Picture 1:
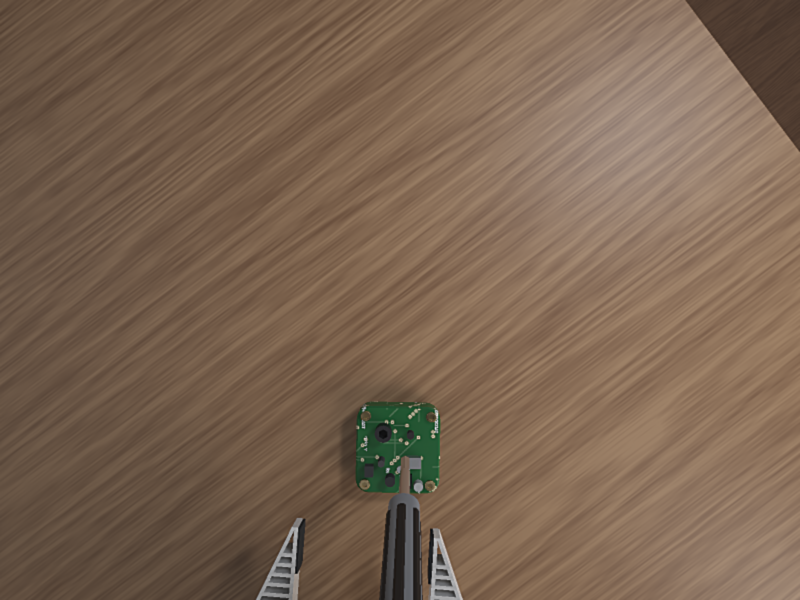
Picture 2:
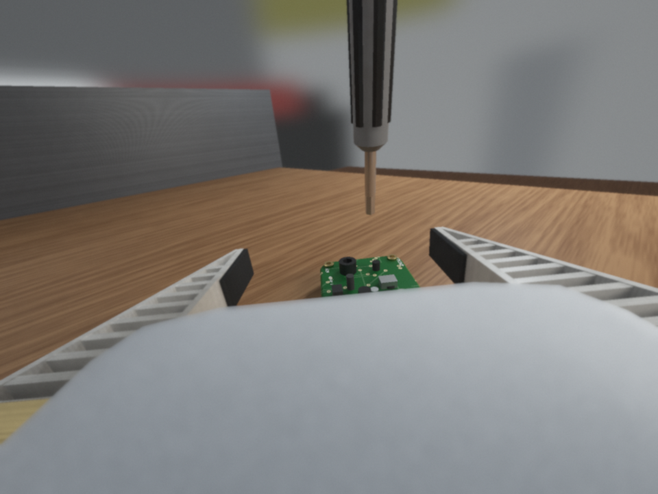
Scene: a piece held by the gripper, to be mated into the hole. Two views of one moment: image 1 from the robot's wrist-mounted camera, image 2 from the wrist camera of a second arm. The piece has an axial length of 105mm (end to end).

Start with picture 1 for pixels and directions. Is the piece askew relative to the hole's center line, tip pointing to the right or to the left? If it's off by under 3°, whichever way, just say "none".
none
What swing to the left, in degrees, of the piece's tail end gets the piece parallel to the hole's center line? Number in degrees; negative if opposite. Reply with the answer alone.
-1
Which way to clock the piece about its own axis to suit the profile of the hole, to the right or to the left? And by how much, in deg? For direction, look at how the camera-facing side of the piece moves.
Unclear from this view: somewhere between 13° left and 14° right. A closer look or another angle would help.
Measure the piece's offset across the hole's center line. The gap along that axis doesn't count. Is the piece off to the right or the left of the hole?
It's off to the right.
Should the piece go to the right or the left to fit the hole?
It should go to the left.
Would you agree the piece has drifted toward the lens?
No
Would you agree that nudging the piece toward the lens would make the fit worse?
No
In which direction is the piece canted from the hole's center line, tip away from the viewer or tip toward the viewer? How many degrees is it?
toward, 15°
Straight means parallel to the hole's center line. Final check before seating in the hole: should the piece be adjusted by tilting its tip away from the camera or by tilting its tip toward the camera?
It should be adjusted by tilting its tip 15° away from the camera.
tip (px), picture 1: x=405, y=459
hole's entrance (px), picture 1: x=383, y=434
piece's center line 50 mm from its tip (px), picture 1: x=403, y=535
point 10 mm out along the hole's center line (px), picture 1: x=382, y=439
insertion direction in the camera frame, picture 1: [0.00, 0.00, 1.00]
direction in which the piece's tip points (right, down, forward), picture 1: [0.03, -0.25, 0.97]
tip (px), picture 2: x=369, y=212
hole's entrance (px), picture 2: x=347, y=260
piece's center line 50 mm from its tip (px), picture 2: x=370, y=94
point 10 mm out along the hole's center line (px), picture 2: x=346, y=244
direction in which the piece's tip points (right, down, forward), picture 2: [0.10, 0.76, 0.64]
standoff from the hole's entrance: 27 mm
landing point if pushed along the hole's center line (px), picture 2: x=371, y=262
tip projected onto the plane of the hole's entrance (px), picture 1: x=404, y=442
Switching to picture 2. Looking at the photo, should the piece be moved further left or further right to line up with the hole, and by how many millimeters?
Further left, 13 mm
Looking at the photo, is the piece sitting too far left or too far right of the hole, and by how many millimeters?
Too far right, 13 mm
